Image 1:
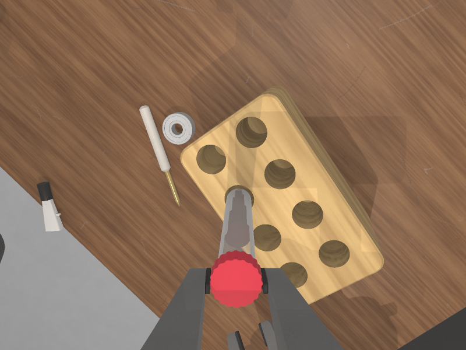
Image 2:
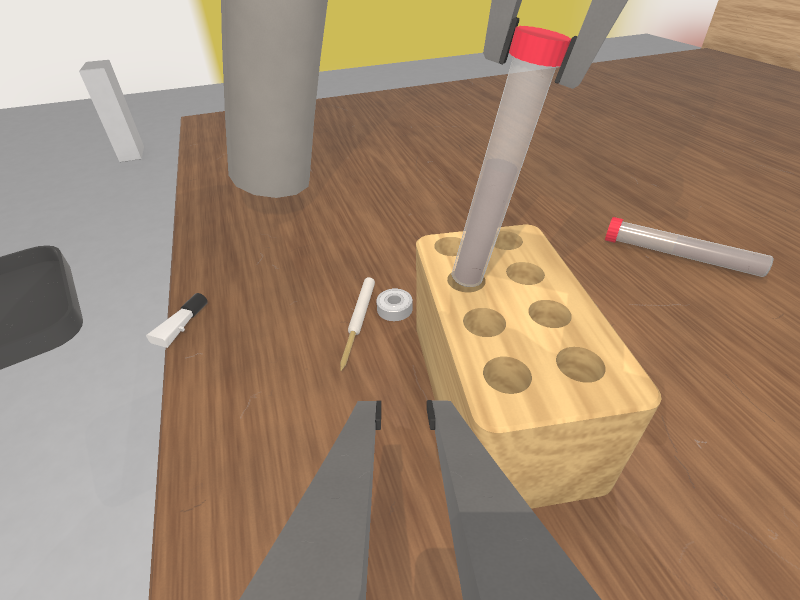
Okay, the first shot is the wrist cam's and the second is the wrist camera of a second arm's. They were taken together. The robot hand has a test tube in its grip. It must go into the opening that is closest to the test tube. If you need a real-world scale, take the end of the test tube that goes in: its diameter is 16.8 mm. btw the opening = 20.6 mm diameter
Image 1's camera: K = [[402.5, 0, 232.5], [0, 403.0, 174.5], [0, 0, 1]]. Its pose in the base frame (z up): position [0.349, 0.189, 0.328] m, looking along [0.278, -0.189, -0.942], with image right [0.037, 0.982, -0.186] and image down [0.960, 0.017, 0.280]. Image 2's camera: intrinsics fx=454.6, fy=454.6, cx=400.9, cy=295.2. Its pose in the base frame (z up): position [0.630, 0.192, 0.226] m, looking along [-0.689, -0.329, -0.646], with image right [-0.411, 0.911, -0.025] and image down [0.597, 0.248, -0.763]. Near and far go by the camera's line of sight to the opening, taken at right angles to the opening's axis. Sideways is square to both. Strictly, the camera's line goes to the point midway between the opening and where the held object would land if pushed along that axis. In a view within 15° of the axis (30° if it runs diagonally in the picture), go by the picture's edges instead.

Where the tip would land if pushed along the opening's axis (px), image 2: (466, 280)
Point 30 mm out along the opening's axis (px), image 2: (470, 232)
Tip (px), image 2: (466, 278)
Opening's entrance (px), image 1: (239, 199)
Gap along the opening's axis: 1 mm
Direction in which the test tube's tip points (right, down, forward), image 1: [0.02, -0.22, 0.98]
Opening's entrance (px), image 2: (466, 280)
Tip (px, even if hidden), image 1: (238, 200)
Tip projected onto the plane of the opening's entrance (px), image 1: (239, 199)
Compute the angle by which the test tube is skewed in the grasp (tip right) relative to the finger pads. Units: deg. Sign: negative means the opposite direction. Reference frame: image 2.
2.7
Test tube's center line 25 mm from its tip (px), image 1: (238, 211)
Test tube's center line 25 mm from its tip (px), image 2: (478, 239)
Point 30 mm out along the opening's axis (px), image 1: (230, 215)
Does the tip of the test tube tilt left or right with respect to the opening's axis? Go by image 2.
Left
